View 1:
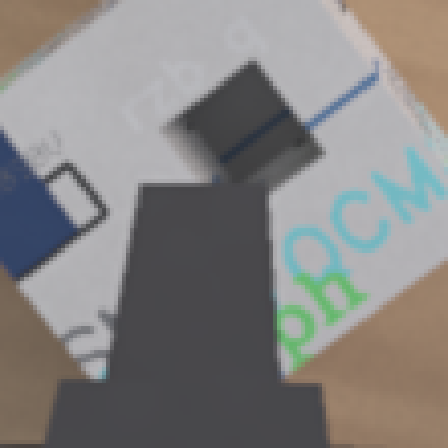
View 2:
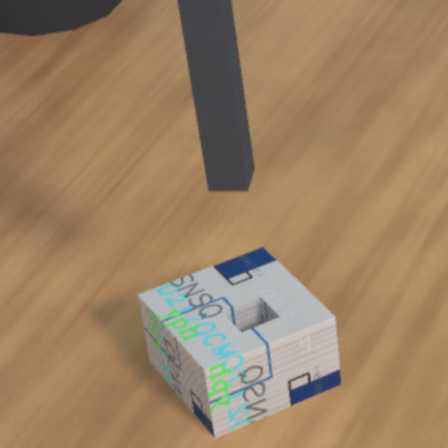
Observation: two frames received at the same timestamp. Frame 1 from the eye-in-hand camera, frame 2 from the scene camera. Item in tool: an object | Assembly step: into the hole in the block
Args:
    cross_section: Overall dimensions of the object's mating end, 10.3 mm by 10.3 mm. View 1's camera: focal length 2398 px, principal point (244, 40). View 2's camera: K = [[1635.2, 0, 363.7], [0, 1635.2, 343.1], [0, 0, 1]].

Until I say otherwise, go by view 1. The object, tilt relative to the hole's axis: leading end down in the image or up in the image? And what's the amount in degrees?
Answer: up, 1°
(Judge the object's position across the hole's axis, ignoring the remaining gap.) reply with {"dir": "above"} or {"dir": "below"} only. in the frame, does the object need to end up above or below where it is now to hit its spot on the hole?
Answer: {"dir": "above"}
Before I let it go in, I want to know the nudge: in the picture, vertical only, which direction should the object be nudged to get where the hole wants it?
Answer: Up
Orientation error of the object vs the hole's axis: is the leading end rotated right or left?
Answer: left
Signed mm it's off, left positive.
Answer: 2 mm
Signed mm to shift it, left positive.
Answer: -2 mm
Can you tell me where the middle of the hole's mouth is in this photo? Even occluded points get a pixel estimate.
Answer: (242, 141)
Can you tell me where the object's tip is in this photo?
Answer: (203, 246)
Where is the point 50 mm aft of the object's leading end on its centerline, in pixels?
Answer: (192, 443)
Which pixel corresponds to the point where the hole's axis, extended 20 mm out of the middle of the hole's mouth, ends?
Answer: (234, 182)
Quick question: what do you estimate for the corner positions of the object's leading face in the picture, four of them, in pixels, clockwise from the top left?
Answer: (139, 182), (268, 184), (266, 308), (139, 307)
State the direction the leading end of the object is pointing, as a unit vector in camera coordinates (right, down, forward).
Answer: [0.00, -0.15, 0.99]
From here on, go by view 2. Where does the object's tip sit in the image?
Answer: (231, 179)
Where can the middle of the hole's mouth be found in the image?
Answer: (250, 313)
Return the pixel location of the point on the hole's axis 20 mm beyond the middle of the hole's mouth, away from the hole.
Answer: (242, 252)
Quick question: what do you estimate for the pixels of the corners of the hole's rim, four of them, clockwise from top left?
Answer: (221, 311), (259, 296), (280, 316), (241, 332)
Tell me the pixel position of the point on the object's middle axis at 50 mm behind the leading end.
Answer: (205, 3)
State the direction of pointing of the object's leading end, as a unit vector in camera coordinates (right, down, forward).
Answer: [0.07, 0.77, 0.64]
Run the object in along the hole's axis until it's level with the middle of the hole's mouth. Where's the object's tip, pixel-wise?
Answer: (248, 310)
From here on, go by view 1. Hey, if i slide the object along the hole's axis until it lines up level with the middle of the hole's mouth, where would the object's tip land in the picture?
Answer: (224, 149)
